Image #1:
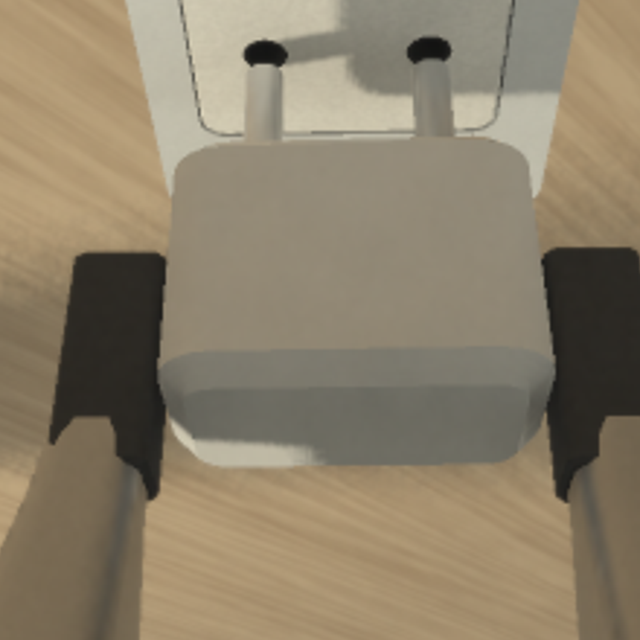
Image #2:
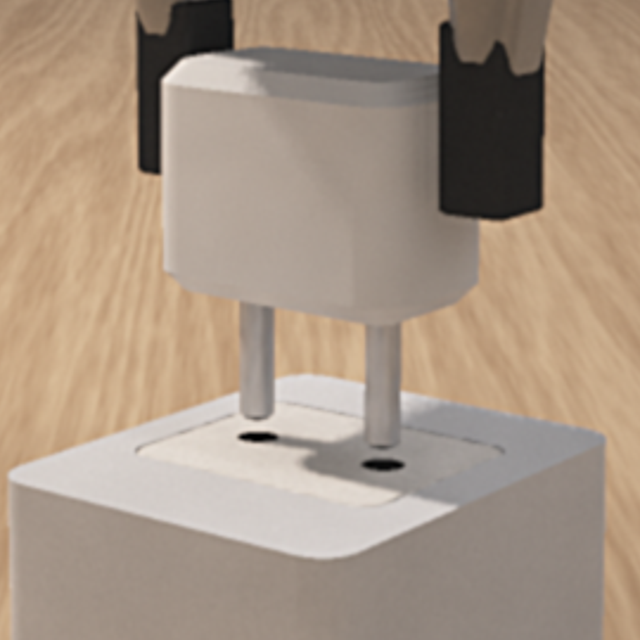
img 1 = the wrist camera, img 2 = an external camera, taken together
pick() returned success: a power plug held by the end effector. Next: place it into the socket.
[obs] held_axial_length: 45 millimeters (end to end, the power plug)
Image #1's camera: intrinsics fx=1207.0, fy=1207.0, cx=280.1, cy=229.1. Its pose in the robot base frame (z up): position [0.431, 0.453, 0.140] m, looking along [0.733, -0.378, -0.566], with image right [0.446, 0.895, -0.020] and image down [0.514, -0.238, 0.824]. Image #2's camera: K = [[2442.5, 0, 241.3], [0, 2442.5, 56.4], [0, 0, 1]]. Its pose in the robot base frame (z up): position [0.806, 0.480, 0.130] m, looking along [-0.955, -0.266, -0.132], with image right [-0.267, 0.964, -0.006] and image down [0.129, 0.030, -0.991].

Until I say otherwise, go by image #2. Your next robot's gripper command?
It's lined up and straight, so guide it straight in.
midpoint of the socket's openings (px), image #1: (346, 53)
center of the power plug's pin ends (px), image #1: (347, 71)
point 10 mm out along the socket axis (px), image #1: (347, 120)
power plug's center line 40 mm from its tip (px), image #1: (354, 382)
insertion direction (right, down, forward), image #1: [0.02, -0.82, 0.57]
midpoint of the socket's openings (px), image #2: (319, 450)
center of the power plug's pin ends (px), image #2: (318, 430)
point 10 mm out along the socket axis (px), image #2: (319, 370)
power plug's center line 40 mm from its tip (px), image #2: (319, 104)
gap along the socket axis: 2.6 mm
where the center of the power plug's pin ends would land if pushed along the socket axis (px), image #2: (318, 450)
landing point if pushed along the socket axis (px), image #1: (346, 54)
